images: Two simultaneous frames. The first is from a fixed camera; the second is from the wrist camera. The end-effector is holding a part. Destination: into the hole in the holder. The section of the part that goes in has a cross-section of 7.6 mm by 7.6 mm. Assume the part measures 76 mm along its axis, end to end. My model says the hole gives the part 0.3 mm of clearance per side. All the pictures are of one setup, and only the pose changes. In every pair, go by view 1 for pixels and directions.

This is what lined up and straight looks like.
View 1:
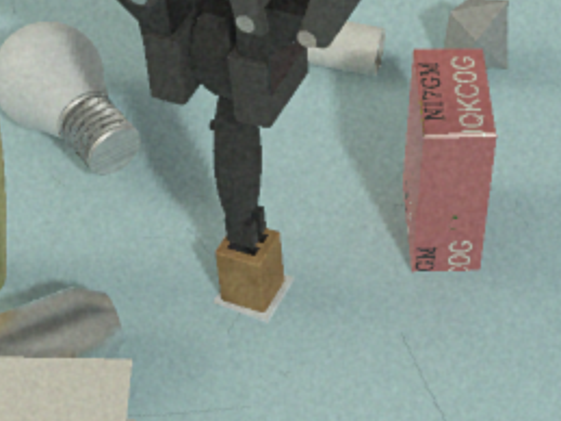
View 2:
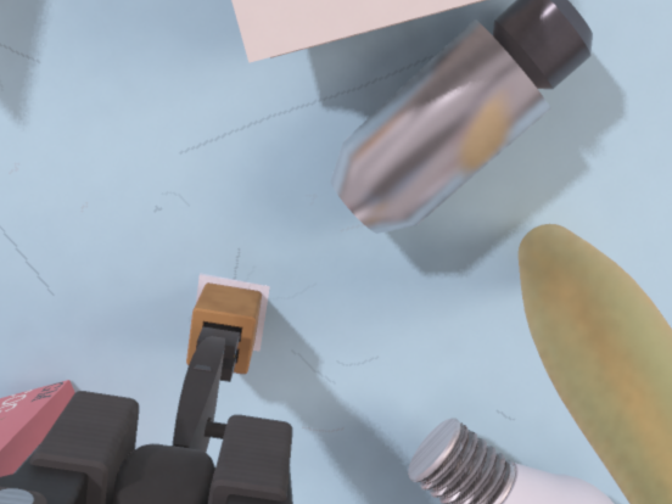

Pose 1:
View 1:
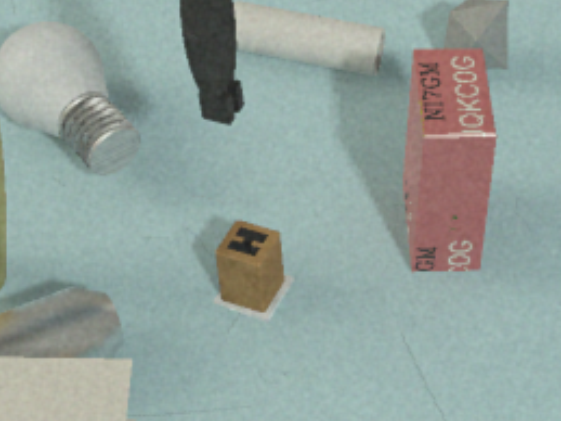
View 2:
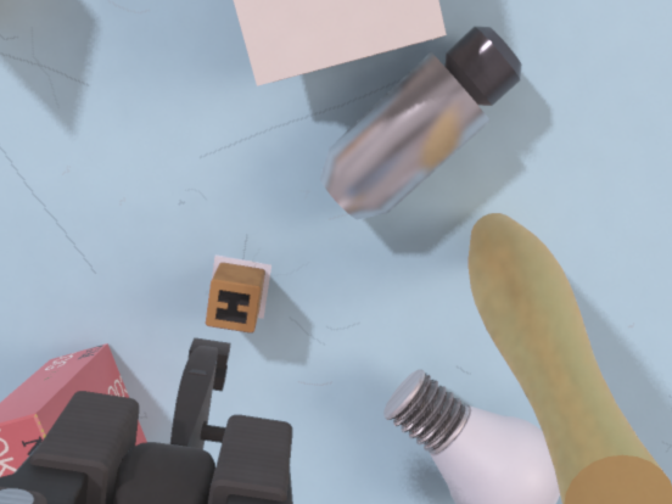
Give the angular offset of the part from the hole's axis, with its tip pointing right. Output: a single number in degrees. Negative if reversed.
+1.9
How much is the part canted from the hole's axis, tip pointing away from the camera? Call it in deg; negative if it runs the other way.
+0.7
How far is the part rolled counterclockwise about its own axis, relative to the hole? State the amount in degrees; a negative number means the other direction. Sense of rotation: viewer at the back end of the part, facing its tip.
-0.1
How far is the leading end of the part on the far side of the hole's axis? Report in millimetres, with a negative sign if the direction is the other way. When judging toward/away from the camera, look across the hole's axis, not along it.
-4
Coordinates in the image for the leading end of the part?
(223, 112)
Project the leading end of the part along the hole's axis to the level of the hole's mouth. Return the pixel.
(240, 253)

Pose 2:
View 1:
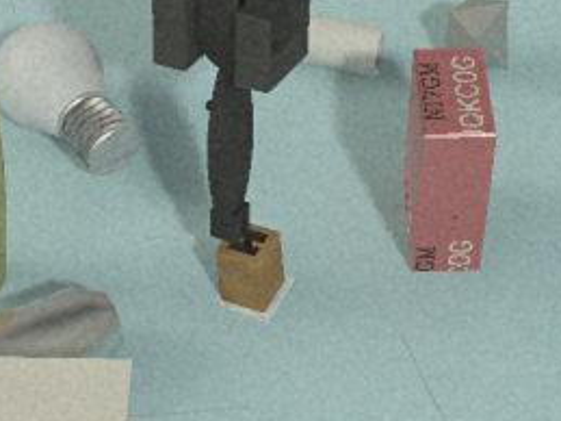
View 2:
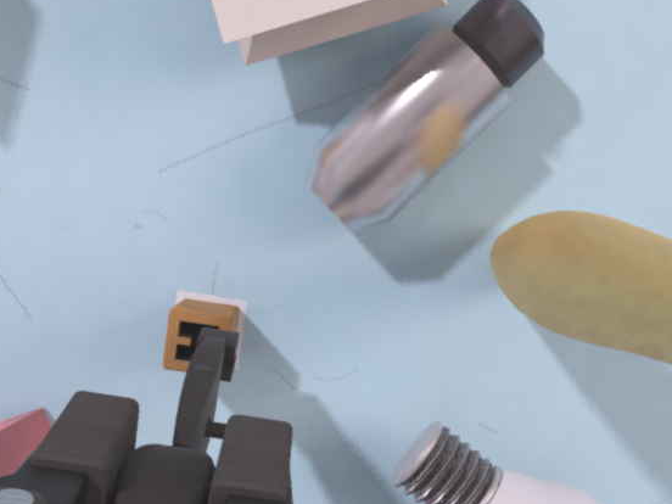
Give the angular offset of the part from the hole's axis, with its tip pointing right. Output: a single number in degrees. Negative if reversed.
-5.7
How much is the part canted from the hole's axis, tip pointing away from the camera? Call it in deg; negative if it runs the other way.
-10.6
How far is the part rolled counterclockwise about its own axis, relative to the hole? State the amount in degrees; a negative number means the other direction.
-0.9
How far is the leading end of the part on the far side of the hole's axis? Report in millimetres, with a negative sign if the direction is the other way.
+2
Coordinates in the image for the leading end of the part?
(230, 233)
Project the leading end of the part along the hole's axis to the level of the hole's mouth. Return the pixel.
(231, 237)

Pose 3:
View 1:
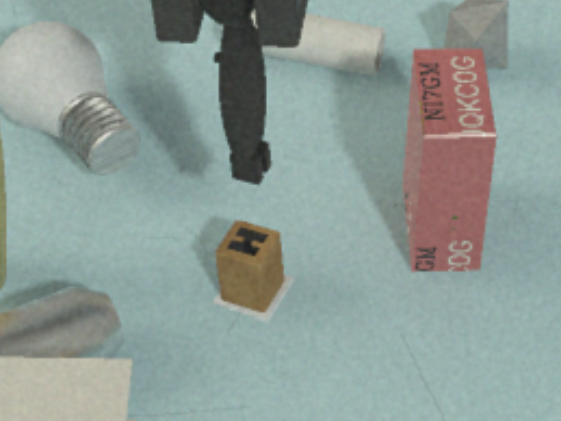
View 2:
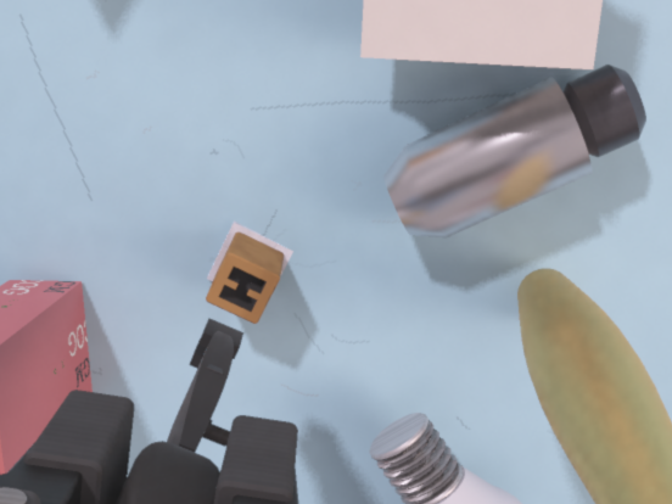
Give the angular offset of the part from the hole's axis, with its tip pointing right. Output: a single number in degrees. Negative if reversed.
0.0
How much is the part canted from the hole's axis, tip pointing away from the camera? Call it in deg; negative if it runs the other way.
0.0
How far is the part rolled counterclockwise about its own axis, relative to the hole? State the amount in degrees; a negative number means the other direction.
+1.9
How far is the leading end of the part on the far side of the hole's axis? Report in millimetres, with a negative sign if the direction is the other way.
+4
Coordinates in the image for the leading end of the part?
(252, 172)
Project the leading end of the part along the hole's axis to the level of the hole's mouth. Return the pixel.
(258, 229)
